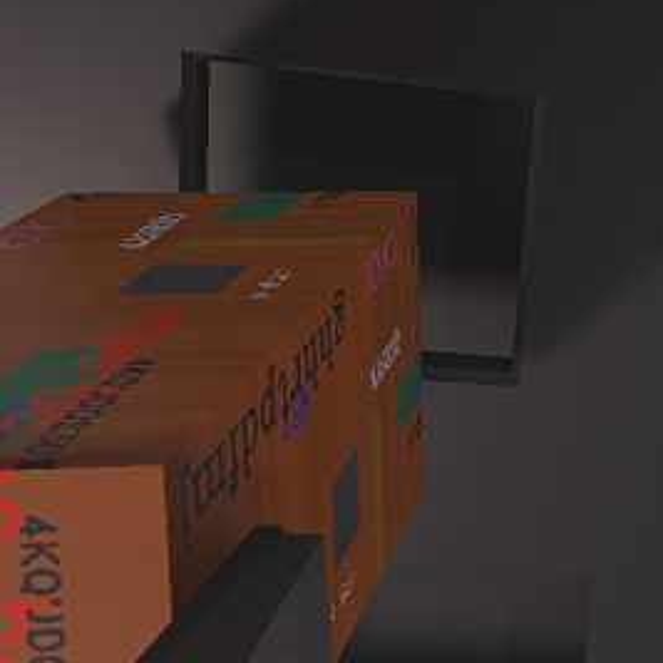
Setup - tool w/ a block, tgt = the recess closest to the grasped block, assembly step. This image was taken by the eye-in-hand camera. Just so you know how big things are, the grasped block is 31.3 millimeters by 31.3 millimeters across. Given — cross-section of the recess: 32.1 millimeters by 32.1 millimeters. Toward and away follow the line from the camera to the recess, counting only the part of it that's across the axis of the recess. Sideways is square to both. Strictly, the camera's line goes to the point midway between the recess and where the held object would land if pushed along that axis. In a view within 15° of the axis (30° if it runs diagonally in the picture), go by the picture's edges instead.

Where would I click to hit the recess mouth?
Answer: (359, 228)
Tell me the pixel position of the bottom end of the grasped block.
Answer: (254, 343)
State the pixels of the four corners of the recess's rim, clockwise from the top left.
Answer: (193, 62), (533, 102), (509, 377), (188, 352)
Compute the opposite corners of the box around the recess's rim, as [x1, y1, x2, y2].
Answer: [188, 62, 533, 377]
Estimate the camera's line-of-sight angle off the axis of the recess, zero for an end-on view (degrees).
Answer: 28
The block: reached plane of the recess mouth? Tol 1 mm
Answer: no
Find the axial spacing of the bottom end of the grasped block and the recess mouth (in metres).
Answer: 0.0082
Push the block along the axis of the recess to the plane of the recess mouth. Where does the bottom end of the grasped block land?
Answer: (282, 305)
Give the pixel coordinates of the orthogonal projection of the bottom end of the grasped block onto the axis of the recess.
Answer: (335, 263)
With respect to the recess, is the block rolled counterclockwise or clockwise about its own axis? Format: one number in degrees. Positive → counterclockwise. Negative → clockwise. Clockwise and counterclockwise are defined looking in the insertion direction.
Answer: 7
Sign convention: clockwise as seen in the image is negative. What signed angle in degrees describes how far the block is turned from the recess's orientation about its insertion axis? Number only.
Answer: 7
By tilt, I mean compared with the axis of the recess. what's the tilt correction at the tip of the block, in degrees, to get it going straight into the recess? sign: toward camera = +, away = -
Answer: +8°
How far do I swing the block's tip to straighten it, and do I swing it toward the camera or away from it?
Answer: 8°, toward the camera
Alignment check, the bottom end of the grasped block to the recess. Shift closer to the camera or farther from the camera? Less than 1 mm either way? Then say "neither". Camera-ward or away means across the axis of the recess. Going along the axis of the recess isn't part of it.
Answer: closer
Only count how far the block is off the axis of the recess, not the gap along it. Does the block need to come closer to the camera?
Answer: Yes.
